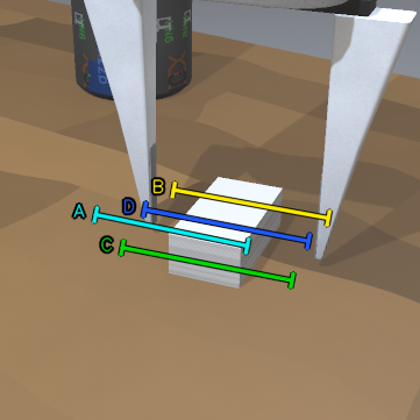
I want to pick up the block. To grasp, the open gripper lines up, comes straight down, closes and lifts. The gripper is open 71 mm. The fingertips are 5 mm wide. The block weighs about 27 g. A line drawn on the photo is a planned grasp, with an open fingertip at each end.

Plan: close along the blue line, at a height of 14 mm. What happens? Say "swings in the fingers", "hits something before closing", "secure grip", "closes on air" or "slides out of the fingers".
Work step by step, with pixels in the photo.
Open fingertips: (144, 209) and (308, 241)
Way in: clear.
The fingers overlap it by 4 mm from their tips.
Width at the pads: 29 mm
Once gripped, the pads press on it head-on.
Weight: about 27 g
Center of mass: (228, 228), 6 mm horizontally from the middle of where it's gripped
The pads can hold that.
Answer: secure grip
